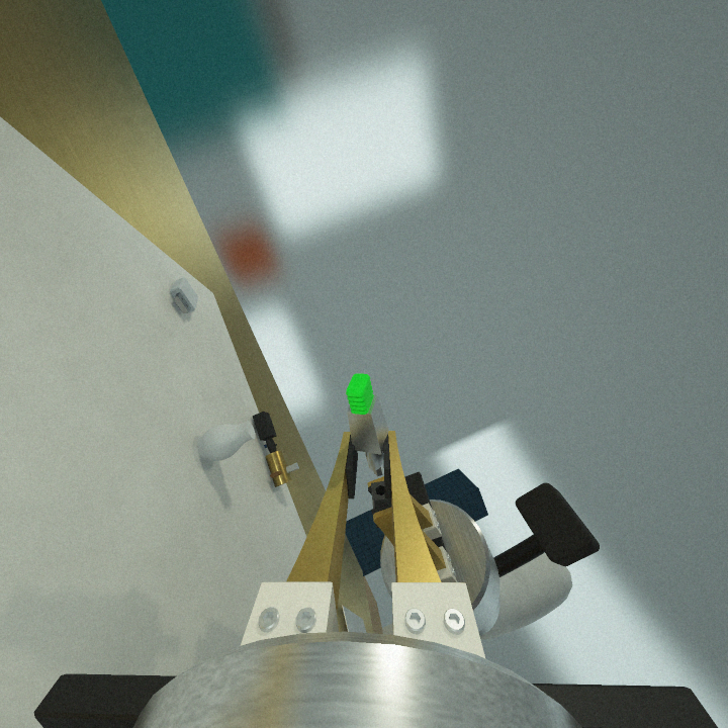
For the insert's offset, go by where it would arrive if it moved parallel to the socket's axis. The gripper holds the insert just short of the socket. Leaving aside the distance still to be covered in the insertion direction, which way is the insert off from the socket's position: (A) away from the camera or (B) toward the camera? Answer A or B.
A
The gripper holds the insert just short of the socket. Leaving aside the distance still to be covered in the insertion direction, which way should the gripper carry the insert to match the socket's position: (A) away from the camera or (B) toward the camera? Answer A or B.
B
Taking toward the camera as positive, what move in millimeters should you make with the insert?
3.9 mm
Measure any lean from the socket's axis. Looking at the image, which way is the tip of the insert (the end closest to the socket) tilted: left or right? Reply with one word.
right
